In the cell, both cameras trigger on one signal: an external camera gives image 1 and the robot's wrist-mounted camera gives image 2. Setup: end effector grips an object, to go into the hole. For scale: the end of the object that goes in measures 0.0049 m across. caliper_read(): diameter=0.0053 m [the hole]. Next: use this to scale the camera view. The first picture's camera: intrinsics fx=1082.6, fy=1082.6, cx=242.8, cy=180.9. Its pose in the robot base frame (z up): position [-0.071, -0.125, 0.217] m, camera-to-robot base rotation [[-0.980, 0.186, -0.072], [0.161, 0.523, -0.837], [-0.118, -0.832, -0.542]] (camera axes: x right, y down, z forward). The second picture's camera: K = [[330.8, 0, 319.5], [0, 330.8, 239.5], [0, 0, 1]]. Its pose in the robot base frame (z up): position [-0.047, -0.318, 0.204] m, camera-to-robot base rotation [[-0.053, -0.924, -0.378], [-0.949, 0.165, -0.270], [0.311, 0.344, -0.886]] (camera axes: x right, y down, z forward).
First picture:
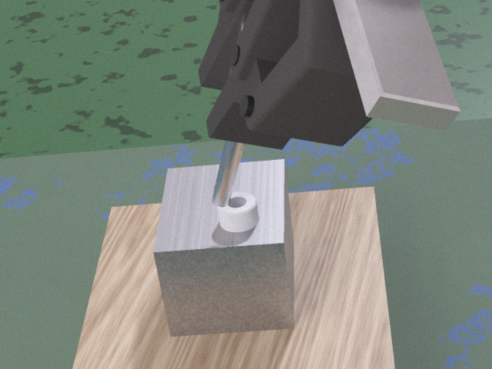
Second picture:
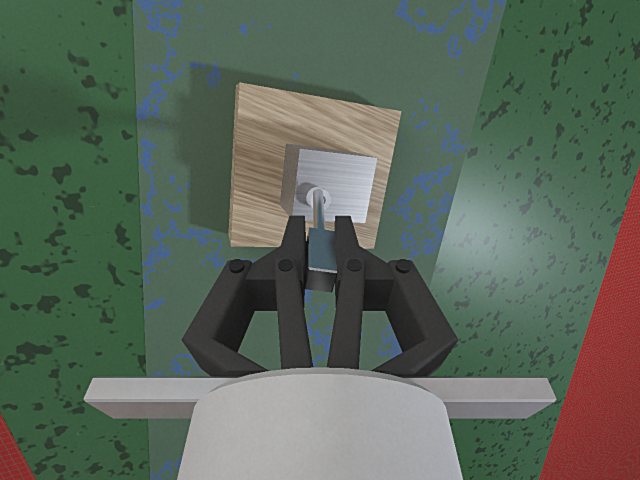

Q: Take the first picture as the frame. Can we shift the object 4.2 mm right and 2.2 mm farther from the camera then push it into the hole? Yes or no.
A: No. Swing the object's tail end 15° left and 17° farther from the camera, pivoting on its tip. Then make that move, and slide it straight in.
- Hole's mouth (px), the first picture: (236, 202)
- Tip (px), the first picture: (220, 200)
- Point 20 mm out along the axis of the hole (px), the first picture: (227, 138)
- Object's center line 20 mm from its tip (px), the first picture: (233, 148)
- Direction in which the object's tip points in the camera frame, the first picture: [-0.18, 0.66, 0.73]
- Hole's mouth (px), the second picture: (320, 200)
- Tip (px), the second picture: (318, 193)
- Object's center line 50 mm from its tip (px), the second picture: (320, 262)
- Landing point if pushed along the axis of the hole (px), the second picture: (316, 192)
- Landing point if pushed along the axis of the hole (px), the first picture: (221, 209)
